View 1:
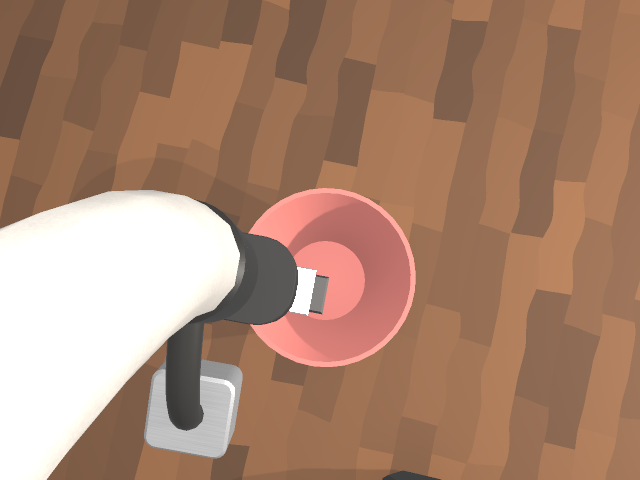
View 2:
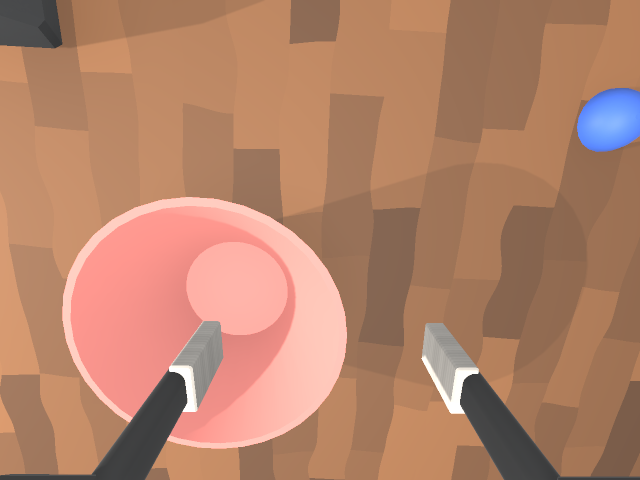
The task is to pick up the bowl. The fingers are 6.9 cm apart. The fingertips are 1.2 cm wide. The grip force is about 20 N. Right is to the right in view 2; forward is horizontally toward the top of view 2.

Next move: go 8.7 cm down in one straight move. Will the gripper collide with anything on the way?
Yes.
